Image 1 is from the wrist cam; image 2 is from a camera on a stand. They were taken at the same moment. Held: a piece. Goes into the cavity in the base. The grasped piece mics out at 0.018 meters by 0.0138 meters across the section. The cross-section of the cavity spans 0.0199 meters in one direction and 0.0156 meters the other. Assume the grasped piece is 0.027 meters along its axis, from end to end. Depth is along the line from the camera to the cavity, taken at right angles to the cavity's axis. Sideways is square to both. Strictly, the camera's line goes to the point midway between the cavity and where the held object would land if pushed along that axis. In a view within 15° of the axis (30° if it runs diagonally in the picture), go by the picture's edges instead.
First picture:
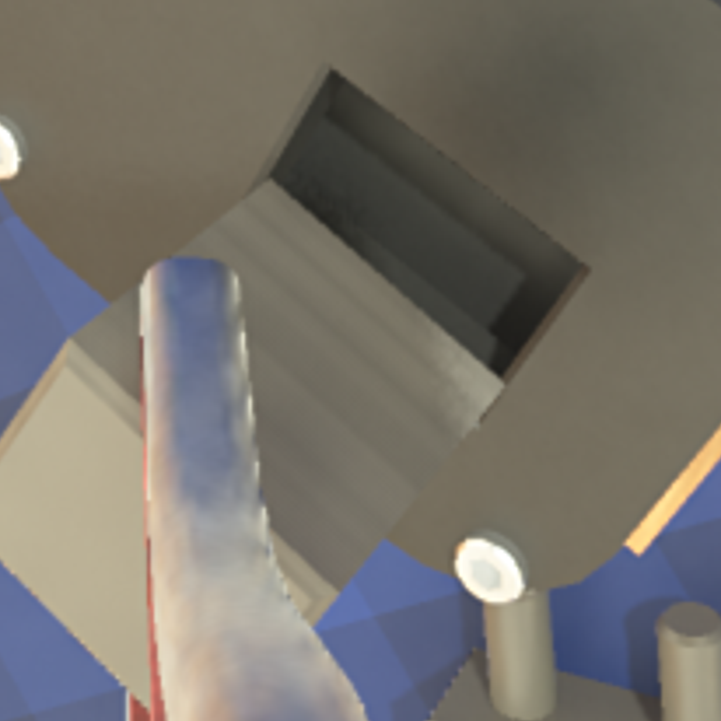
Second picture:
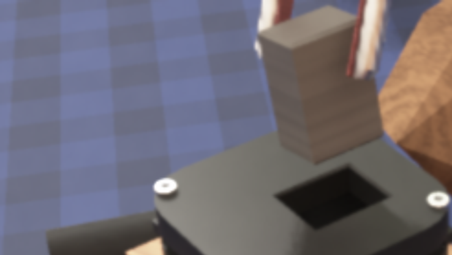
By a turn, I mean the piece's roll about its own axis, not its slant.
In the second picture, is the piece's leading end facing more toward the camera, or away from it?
away

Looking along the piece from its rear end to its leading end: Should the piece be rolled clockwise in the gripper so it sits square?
no
